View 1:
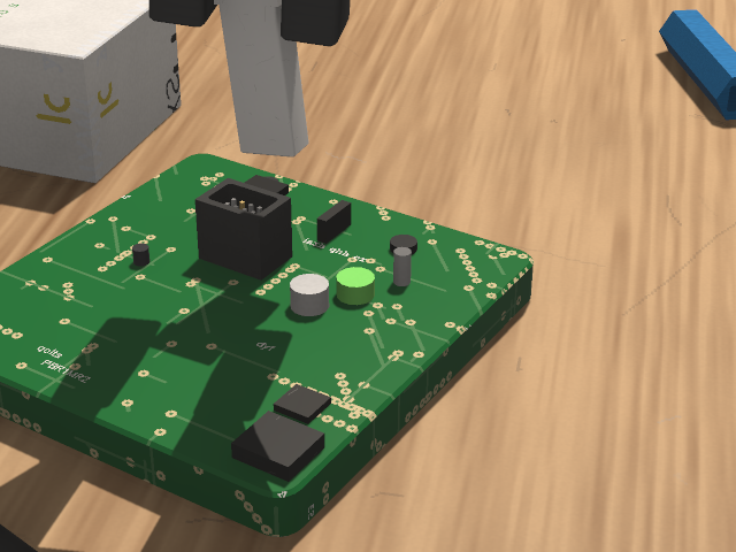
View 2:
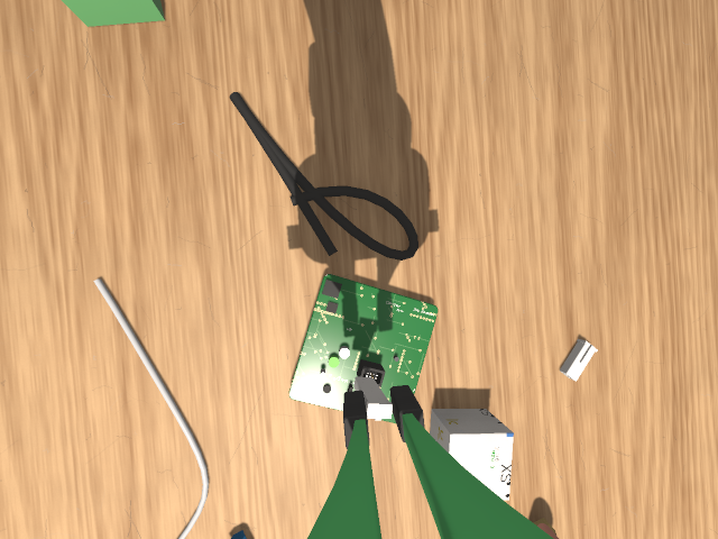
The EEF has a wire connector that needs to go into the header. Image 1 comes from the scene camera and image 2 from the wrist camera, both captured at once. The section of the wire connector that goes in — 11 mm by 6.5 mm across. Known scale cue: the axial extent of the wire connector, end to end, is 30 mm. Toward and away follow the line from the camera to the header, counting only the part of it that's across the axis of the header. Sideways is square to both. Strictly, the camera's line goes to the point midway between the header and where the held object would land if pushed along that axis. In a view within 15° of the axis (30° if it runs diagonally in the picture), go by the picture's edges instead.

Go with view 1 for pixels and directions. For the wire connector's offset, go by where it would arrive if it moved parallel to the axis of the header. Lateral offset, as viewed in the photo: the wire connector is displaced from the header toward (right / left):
Right

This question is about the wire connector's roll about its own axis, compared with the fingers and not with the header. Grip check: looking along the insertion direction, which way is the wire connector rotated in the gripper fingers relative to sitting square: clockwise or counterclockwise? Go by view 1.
Clockwise

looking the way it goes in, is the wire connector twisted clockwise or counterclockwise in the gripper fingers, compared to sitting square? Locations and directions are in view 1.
clockwise

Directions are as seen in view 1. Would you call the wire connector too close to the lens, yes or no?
Yes

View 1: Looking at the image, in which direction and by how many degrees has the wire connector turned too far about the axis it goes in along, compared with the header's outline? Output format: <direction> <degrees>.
counterclockwise 9

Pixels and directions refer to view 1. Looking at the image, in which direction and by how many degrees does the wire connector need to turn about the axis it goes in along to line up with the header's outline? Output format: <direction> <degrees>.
clockwise 9

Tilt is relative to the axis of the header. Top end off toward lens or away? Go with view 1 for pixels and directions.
away

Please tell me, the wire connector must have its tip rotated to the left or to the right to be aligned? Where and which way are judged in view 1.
To the left.
